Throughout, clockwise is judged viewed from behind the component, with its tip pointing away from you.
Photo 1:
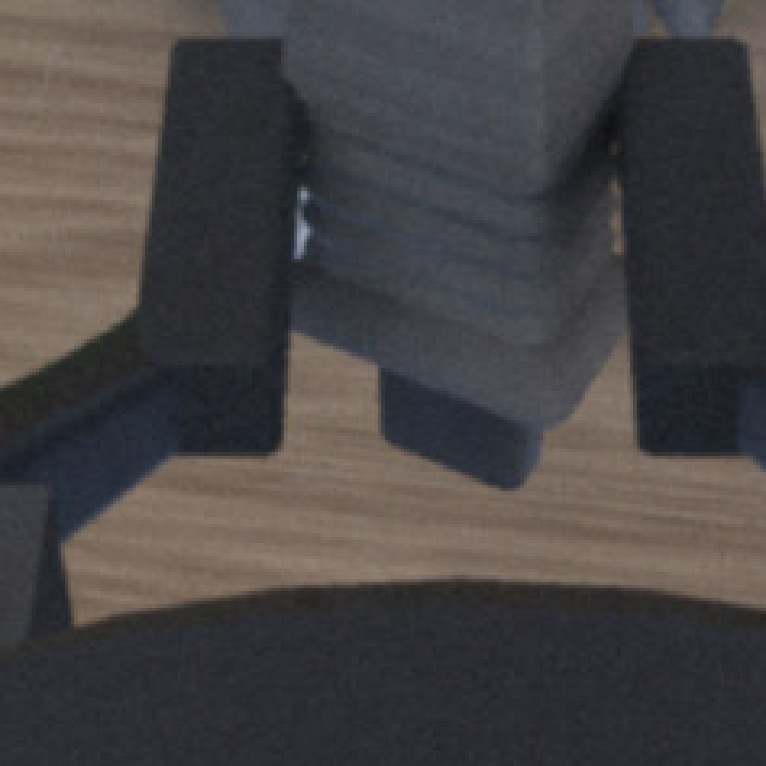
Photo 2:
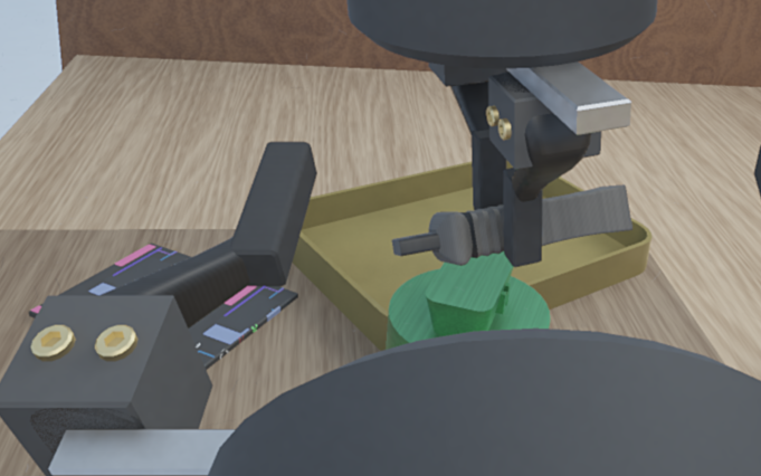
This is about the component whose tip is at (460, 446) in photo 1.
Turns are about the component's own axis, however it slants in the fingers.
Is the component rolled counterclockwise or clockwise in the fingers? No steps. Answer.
clockwise
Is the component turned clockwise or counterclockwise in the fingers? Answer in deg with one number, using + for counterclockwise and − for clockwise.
-28.1
